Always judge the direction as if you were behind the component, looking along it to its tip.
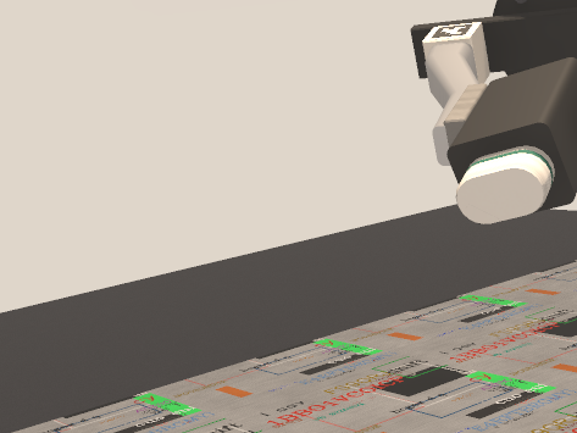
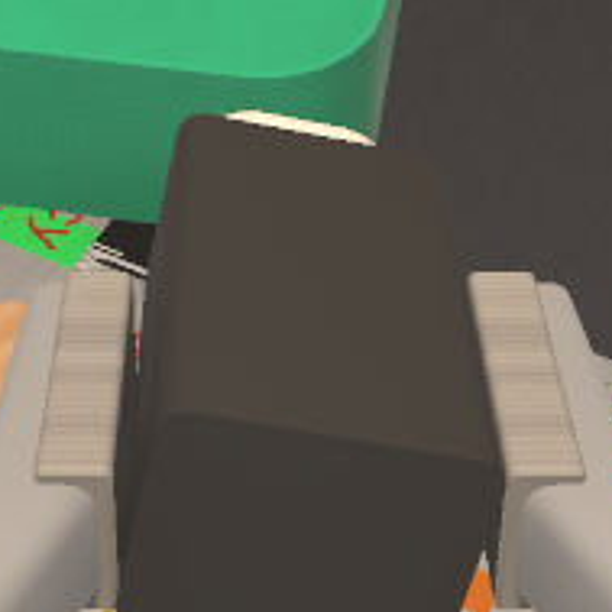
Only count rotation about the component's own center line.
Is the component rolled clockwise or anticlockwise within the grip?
Clockwise
